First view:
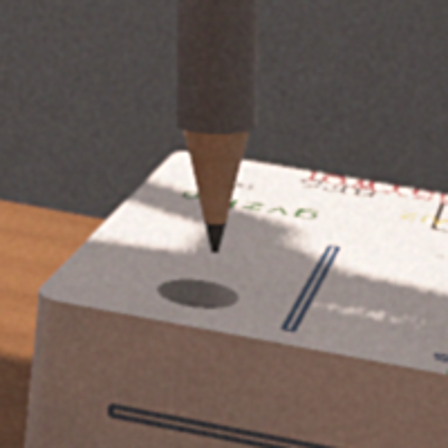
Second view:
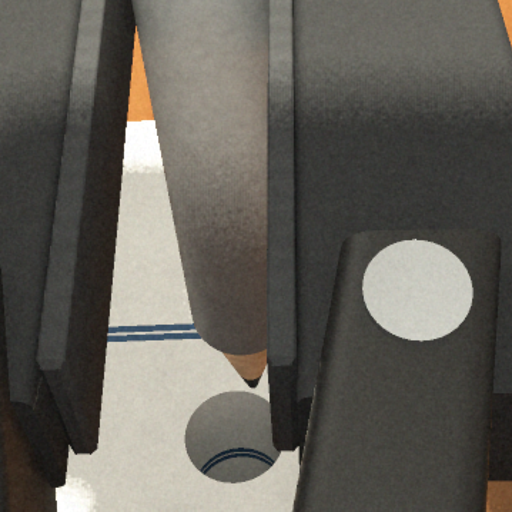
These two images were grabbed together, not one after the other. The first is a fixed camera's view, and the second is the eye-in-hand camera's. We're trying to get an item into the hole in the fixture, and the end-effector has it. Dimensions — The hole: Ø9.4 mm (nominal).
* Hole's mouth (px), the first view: (198, 293)
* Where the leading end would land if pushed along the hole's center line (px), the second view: (255, 418)
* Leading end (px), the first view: (215, 252)
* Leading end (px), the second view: (252, 383)

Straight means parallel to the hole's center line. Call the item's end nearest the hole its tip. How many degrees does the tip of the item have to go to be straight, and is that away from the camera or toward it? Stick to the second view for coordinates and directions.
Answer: 6°, toward the camera
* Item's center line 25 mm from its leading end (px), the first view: (217, 29)
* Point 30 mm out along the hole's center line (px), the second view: (217, 236)

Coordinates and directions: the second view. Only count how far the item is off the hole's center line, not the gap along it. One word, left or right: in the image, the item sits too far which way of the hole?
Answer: right

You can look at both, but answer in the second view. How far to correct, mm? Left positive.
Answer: 2 mm

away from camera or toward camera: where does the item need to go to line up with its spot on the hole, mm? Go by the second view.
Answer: toward camera, 2 mm
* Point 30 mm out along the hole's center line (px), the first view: (228, 35)
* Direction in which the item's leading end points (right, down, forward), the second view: [0.03, 0.67, 0.74]
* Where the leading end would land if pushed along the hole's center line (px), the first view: (209, 301)
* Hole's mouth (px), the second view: (234, 435)

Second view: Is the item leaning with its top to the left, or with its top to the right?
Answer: Top to the left

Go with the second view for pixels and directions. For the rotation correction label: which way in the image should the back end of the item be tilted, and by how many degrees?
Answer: Right, 2°
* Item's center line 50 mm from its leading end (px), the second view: (207, 28)

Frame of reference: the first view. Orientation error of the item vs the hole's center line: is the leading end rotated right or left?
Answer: Right

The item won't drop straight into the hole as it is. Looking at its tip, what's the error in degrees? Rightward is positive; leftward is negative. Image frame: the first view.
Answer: +6°
